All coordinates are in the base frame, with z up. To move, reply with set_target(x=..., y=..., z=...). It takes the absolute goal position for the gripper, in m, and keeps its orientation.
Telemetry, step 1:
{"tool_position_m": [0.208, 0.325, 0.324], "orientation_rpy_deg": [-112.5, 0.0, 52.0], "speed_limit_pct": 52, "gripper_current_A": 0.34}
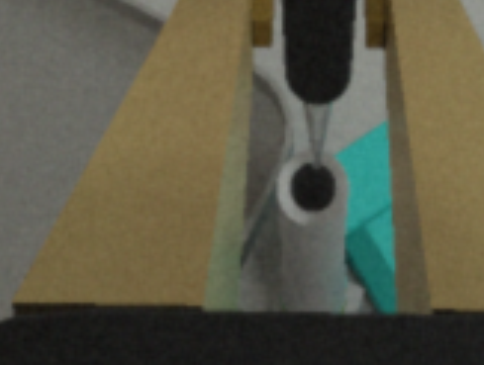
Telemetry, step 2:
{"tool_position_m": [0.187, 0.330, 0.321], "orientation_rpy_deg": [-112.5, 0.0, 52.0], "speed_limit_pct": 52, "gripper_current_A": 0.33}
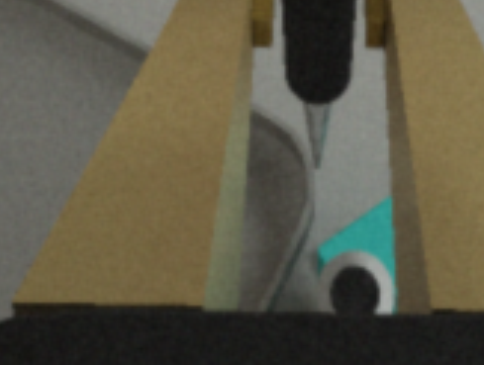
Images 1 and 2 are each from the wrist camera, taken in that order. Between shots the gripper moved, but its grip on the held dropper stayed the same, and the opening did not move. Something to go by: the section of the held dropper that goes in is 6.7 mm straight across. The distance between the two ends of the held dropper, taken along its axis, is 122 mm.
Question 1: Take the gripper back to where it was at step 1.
set_target(x=0.208, y=0.325, z=0.324)
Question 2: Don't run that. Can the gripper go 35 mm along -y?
set_target(x=0.187, y=0.295, z=0.321)
